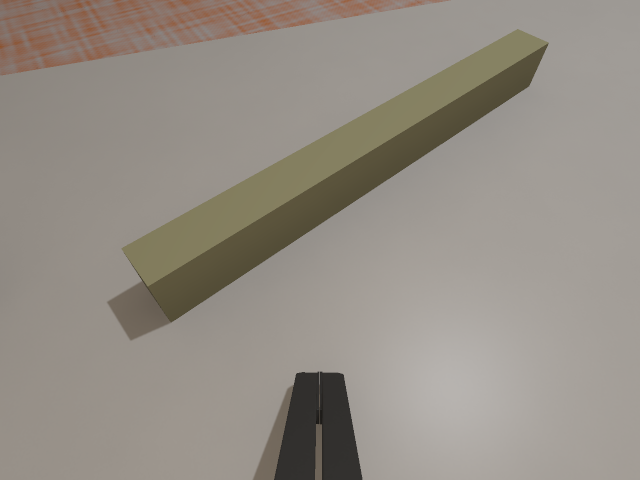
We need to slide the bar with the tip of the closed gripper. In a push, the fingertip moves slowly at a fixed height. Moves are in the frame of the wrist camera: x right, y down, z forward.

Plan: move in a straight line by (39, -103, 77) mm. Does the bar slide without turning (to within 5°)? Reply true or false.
true

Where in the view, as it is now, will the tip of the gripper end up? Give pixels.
(396, 124)

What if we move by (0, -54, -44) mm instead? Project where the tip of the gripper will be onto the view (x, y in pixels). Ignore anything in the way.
(319, 192)

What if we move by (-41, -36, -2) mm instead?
(189, 264)

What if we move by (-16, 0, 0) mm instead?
(270, 377)

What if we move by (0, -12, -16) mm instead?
(319, 354)

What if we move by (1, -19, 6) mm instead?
(323, 315)

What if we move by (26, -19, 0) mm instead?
(401, 318)
